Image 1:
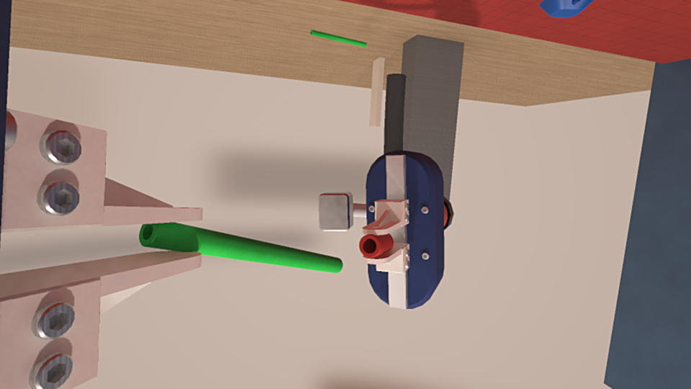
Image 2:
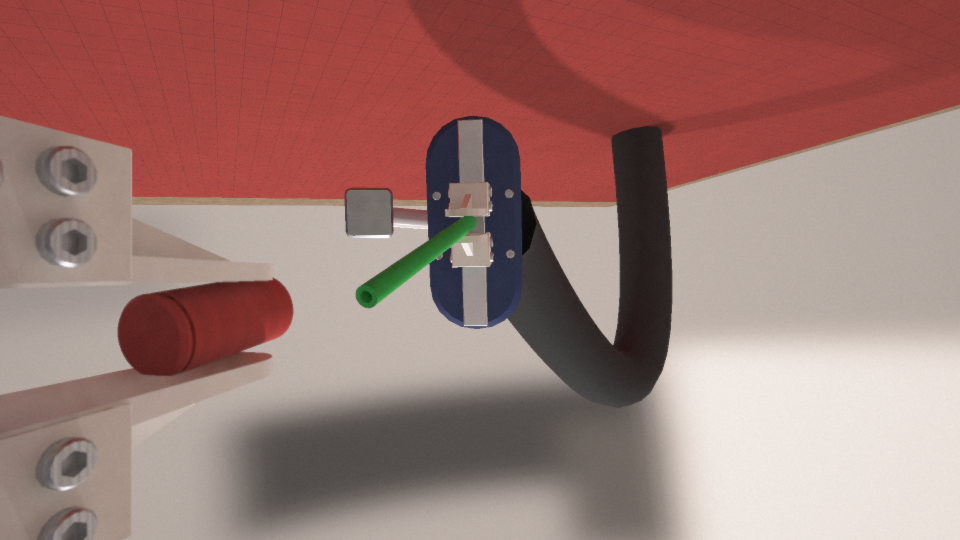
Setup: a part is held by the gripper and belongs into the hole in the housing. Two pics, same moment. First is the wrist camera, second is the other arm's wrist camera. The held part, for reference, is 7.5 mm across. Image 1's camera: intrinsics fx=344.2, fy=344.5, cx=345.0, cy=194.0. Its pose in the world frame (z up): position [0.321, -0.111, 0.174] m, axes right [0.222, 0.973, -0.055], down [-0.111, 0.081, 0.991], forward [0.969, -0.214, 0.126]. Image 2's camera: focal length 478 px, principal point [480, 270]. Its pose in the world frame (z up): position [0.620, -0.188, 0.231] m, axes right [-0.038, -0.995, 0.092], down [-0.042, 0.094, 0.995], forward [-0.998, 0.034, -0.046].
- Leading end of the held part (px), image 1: [336, 265]
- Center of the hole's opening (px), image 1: [369, 246]
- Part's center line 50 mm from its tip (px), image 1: [266, 252]
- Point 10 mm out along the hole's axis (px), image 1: [362, 247]
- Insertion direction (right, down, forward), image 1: [0.43, 0.03, 0.90]
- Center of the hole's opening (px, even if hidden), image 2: [265, 307]
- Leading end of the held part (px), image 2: [366, 296]
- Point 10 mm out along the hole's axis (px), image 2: [295, 299]
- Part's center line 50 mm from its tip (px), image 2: [432, 249]
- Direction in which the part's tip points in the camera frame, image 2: [-0.31, 0.33, -0.89]
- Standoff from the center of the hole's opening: 44 mm
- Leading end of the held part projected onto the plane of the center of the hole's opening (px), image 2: [266, 329]
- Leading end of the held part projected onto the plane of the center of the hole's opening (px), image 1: [369, 254]

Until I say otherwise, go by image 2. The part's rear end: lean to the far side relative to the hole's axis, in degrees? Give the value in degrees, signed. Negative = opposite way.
-8

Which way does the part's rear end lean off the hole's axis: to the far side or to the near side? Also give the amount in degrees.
Near side, 8 deg

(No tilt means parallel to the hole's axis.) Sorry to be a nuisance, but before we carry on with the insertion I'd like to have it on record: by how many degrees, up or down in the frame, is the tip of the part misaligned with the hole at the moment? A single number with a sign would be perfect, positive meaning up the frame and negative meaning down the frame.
-12°

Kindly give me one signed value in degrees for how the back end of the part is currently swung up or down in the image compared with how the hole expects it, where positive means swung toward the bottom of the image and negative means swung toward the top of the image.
-12°

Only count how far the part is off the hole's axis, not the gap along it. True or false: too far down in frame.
True

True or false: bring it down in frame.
False

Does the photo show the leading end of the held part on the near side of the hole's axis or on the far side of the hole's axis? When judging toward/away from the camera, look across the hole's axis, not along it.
Far side

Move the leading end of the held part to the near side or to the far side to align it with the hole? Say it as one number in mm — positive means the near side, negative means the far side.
2
